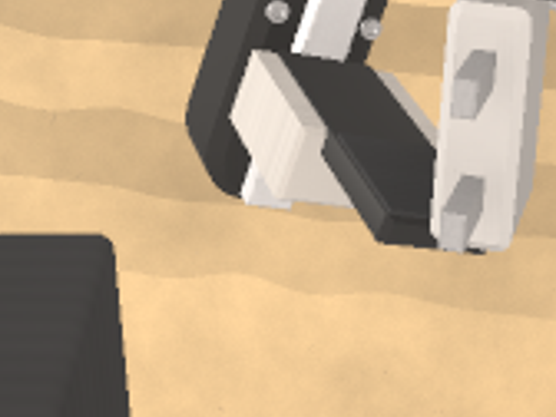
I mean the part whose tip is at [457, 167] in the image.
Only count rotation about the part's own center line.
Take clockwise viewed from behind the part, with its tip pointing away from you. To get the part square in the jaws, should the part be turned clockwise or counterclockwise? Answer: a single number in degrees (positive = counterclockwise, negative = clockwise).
+15
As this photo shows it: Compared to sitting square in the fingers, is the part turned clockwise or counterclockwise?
counterclockwise
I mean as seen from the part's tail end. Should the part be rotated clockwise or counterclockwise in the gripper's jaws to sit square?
counterclockwise
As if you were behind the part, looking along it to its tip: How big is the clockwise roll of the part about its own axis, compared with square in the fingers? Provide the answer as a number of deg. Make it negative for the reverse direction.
+15
